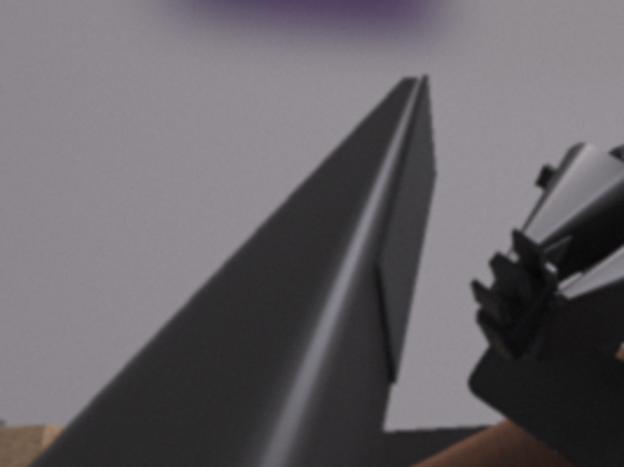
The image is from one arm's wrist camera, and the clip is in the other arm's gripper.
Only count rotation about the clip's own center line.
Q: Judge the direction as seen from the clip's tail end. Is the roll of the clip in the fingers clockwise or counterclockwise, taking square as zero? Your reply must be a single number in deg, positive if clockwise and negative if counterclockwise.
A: -4
